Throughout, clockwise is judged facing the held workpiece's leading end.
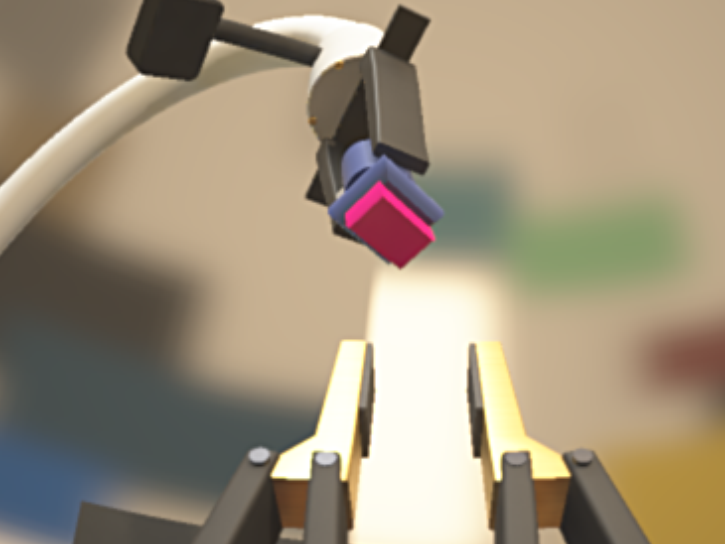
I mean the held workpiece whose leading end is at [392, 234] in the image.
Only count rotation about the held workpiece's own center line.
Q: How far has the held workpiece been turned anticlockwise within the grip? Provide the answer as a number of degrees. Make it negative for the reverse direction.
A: -20
